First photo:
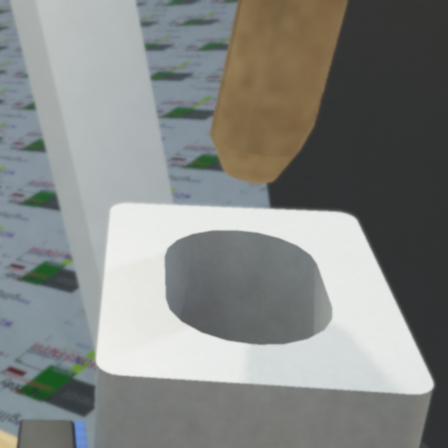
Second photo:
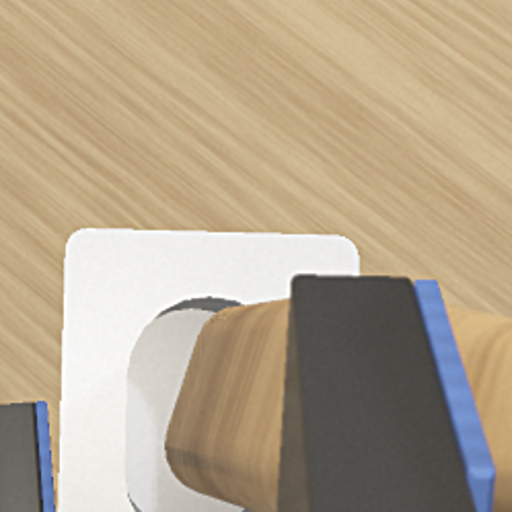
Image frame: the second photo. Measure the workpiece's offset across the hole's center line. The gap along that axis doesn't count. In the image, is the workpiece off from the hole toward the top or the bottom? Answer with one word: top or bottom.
top

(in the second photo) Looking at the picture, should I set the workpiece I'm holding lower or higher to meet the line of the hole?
lower

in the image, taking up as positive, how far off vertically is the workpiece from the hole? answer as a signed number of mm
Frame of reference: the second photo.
+2.6 mm

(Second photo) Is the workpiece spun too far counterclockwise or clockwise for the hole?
Clockwise

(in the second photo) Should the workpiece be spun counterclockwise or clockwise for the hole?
Counterclockwise

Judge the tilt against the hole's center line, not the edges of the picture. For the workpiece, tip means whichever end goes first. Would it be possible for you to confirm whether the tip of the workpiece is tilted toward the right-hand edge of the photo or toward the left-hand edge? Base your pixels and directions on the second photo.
It is tilted toward the left-hand edge.

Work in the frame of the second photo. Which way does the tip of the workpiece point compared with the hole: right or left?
Left

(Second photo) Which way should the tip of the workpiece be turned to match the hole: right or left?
Right
